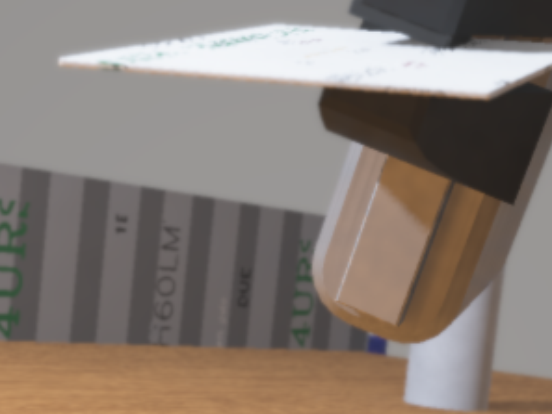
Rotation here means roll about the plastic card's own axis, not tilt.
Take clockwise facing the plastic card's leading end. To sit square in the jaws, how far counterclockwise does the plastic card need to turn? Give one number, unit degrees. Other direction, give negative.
-16
